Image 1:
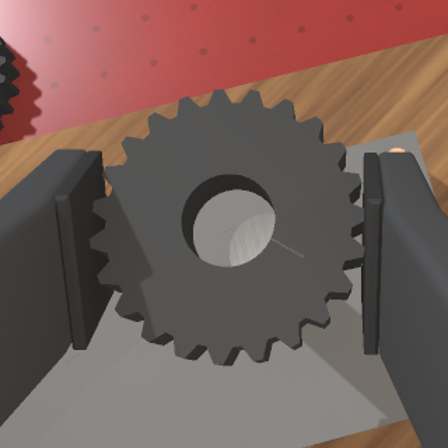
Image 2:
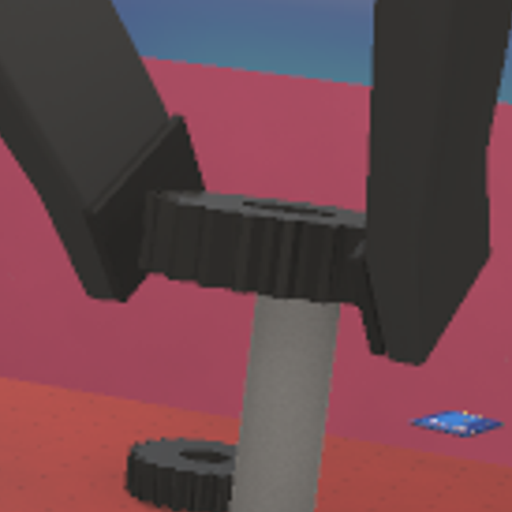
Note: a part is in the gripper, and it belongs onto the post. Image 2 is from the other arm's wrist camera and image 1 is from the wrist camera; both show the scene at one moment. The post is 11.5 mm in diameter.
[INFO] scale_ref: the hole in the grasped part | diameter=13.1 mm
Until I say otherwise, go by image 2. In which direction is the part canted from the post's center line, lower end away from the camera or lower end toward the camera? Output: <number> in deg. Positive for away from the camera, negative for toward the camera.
0
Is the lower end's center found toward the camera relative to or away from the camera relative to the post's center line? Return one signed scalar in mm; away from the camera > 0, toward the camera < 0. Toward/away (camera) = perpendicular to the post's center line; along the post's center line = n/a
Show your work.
Lower end at (279, 281), post at (300, 288)
Gap along the axis ≈ 0.1 mm
Pushed straight on, it lands at (279, 282)
Its miss has a component of 4.2 px away from the camera
Scale that way ≈ 0.88 px/mm
Offset = 4.2 / 0.88 = 4.8 mm
=> 4.8
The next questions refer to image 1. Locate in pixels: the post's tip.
(267, 251)
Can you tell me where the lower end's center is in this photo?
(236, 232)
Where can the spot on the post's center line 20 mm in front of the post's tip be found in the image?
(255, 226)
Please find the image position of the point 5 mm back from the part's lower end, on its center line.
(232, 226)
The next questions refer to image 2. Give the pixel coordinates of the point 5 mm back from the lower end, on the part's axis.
(284, 245)
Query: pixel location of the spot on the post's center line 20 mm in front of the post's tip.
(318, 140)
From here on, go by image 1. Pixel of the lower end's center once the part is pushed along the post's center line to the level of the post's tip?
(236, 232)
